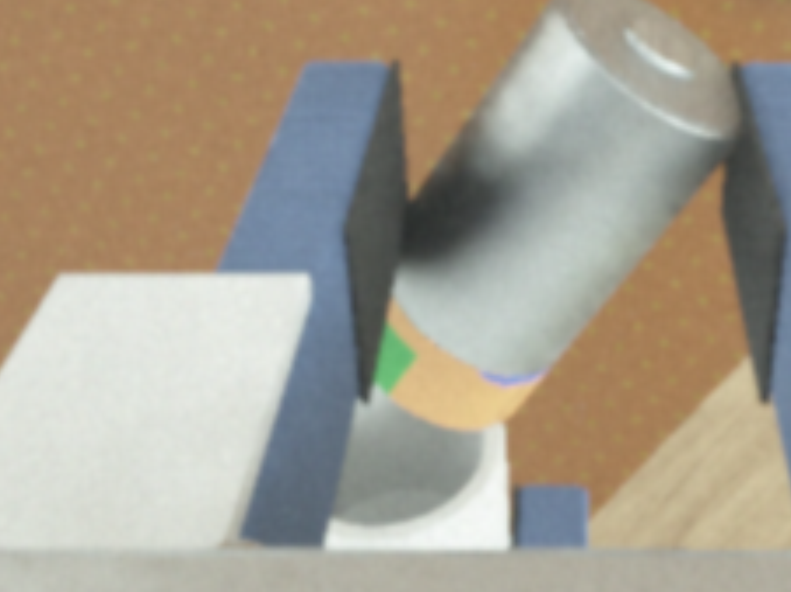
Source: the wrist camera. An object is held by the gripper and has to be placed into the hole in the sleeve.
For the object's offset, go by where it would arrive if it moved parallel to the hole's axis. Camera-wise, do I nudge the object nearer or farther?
farther
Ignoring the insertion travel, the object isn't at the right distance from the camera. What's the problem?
It's too close to the camera.
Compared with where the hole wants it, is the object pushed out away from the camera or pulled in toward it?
Pulled in
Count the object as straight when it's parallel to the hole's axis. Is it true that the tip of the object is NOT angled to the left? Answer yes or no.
no
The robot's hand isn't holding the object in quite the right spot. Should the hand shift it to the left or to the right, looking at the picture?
It should shift it to the left.
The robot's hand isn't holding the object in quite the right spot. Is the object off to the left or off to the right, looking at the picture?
It's off to the right.
